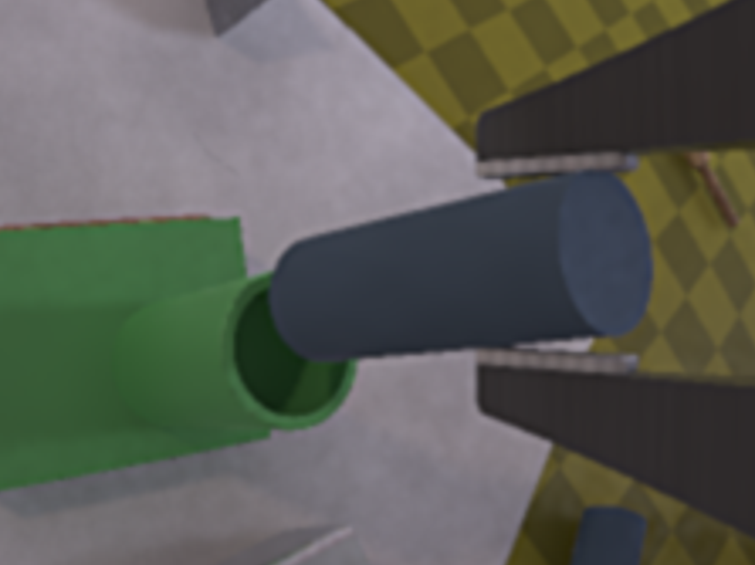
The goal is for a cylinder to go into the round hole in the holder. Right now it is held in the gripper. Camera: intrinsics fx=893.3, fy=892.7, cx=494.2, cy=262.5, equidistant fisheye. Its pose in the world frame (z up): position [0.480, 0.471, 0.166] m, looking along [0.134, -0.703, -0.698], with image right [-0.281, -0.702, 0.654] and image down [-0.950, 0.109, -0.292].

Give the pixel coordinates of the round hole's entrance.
(293, 349)
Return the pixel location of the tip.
(321, 299)
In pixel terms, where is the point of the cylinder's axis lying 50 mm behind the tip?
(550, 261)
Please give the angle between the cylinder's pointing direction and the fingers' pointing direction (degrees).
9°
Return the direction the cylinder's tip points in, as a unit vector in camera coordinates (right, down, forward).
[-0.76, 0.13, 0.64]
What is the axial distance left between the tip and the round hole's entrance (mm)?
9.9 mm
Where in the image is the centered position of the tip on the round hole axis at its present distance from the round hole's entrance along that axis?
(322, 345)
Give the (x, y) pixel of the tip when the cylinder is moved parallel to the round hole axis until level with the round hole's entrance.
(292, 305)
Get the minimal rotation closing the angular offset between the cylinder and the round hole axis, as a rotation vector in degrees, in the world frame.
[-6, 1, -1]
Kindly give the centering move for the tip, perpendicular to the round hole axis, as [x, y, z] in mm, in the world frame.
[-7.9, 1.5, -1.3]
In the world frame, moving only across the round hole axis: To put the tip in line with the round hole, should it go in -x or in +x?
-x
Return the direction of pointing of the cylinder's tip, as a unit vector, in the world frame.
[0.17, 0.09, -0.98]
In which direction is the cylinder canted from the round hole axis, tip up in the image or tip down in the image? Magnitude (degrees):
up, 1°
